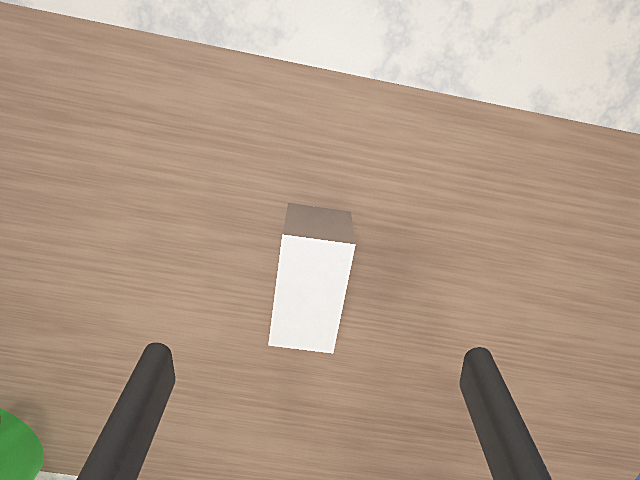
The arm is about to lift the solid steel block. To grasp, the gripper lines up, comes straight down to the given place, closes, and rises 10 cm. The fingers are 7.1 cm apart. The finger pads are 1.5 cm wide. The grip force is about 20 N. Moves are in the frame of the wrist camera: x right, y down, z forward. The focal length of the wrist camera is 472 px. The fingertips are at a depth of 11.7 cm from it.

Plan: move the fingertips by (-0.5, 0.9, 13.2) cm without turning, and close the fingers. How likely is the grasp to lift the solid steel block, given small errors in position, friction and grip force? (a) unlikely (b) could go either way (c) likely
b

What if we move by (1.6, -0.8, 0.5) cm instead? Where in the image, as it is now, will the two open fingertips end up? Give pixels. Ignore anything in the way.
(240, 328) and (515, 332)
